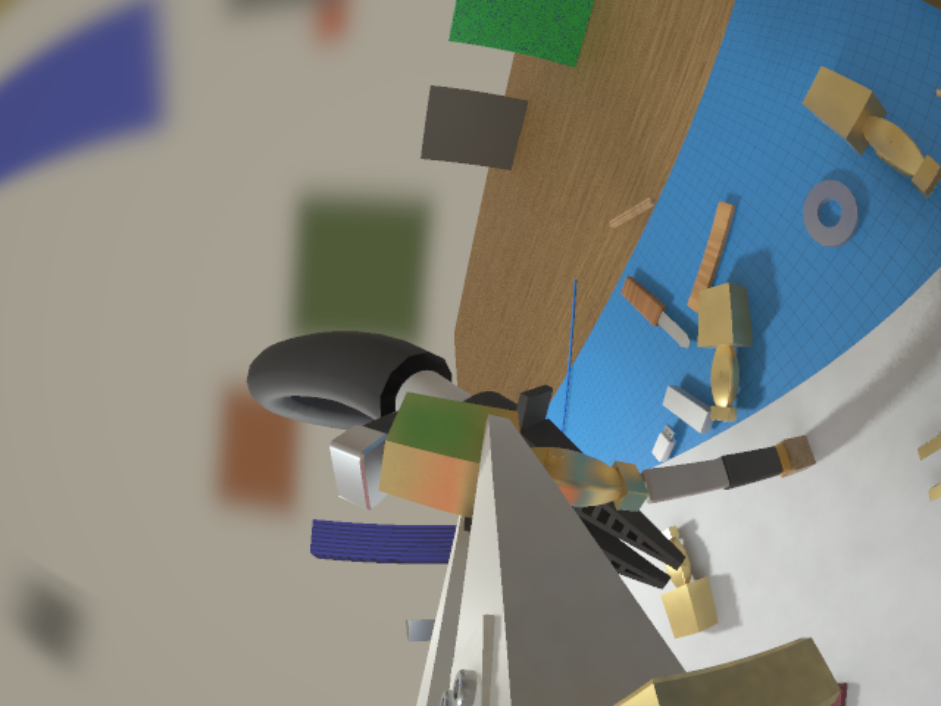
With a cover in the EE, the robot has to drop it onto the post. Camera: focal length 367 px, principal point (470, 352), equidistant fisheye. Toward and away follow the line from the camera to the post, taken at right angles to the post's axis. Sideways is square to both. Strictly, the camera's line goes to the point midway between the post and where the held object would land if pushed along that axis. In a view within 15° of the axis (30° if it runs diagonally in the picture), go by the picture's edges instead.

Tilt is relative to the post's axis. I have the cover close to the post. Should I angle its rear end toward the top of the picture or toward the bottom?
Bottom

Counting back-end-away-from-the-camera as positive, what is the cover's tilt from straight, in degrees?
3 degrees

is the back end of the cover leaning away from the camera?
yes

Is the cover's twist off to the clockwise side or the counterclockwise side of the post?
counterclockwise

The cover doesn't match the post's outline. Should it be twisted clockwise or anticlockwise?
clockwise
